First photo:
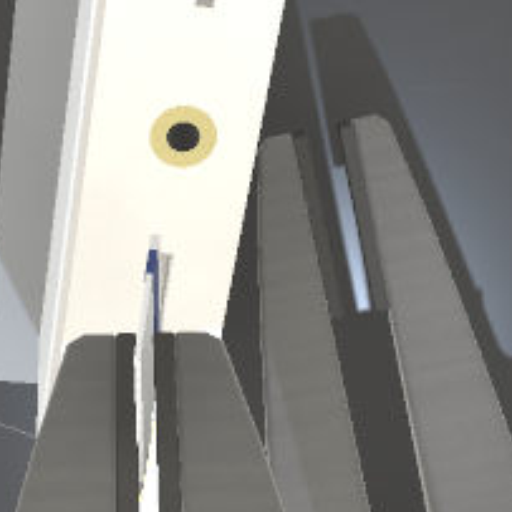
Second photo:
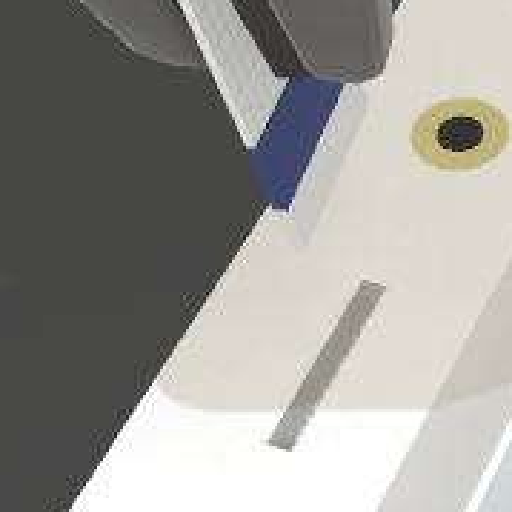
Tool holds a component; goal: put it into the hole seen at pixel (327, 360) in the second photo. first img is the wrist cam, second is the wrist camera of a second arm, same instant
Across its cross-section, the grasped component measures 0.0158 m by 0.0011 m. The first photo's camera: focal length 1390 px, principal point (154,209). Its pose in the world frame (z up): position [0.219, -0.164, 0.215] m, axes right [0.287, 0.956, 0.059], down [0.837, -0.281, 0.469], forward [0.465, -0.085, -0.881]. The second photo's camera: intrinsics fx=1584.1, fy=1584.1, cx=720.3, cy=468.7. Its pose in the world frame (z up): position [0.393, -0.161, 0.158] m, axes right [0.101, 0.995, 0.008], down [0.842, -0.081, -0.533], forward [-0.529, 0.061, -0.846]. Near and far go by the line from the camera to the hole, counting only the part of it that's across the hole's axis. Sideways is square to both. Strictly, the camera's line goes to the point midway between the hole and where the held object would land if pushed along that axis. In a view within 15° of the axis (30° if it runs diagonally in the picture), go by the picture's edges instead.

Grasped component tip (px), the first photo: (157,292)
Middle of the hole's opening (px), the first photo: (155,308)
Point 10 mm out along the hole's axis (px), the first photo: (160,350)
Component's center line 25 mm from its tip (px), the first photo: (141,404)
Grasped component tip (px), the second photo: (332,173)
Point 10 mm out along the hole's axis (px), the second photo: (299,278)
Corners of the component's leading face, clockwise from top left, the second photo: (356,102), (369,103), (305,250), (291,249)
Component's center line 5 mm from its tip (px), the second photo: (311,123)
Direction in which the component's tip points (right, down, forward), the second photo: [0.11, 0.59, 0.80]
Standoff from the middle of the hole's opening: 11 mm
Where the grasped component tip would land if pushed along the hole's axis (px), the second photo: (359,267)
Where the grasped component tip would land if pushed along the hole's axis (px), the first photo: (151,248)
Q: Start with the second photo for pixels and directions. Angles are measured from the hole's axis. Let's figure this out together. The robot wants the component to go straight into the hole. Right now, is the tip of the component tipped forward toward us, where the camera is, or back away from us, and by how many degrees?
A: Forward toward us, 6 degrees.
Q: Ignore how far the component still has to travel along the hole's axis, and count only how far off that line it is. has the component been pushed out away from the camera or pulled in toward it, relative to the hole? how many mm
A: pushed out away from the camera, 8 mm
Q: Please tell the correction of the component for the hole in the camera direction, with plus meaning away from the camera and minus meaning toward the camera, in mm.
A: -8 mm
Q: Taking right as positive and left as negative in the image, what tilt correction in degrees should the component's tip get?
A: -5°
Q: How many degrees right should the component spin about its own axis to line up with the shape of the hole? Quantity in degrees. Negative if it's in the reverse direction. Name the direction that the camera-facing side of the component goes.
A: -9
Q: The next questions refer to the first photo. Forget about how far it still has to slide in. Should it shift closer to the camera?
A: No
